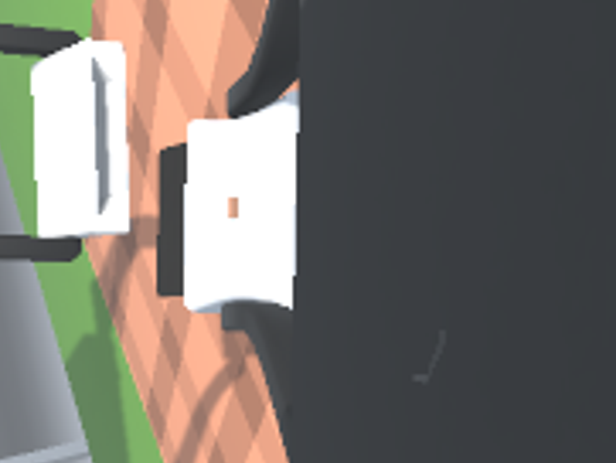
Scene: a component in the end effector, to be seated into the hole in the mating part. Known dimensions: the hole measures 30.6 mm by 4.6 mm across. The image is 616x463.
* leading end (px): (165, 224)
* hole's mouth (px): (108, 136)
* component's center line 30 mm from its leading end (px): (254, 210)
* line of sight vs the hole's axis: 31 degrees
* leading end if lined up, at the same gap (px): (112, 135)
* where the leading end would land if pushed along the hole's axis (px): (162, 224)
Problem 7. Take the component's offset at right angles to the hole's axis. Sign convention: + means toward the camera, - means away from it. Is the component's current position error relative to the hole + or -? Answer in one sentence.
The error is -.
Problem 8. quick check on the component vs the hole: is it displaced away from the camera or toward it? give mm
away from the camera, 7.9 mm
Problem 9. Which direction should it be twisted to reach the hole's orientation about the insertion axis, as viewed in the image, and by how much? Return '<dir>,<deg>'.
counterclockwise,4
